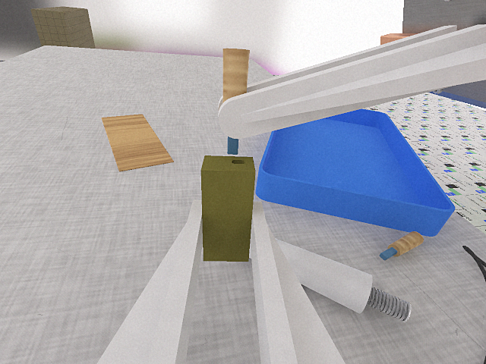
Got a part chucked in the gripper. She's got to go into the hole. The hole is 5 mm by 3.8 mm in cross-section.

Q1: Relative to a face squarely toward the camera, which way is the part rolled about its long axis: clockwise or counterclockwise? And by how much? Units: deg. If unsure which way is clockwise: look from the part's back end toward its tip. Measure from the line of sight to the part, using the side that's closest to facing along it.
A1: Can't tell exactly from this view: probably between 22° clockwise and 22° counterclockwise. A closer look or another angle would help.
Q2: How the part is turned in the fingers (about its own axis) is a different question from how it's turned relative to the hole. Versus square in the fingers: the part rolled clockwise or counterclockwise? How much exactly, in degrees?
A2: Unclear from this view: probably between 22° clockwise and 22° counterclockwise. I'd look again from closer, or from another side.
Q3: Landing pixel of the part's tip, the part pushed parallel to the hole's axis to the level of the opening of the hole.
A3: [232, 157]
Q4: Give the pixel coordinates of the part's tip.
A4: [232, 153]
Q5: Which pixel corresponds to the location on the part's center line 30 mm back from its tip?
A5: [235, 74]
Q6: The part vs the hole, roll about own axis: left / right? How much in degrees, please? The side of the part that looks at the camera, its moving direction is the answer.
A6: Hard to tell from this view: somewhere between 27° left and 16° right. I'd look again from closer, or from another side.
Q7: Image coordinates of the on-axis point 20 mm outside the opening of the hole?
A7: [240, 110]
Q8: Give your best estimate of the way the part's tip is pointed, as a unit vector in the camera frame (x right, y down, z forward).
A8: [-0.05, 0.92, 0.40]
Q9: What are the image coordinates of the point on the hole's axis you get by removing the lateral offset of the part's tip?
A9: [238, 158]
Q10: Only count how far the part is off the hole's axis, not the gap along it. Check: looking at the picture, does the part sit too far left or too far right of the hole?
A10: Too far left
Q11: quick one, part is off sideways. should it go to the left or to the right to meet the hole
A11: to the right
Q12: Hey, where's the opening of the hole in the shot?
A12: [238, 161]
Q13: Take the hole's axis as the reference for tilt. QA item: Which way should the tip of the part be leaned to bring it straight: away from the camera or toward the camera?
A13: The tip should be leaned 3° away from the camera.
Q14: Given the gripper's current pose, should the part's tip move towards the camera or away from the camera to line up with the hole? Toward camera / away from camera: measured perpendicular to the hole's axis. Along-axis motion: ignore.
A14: Towards
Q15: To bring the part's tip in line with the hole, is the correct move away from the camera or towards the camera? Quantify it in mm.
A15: Towards, 4.9 mm
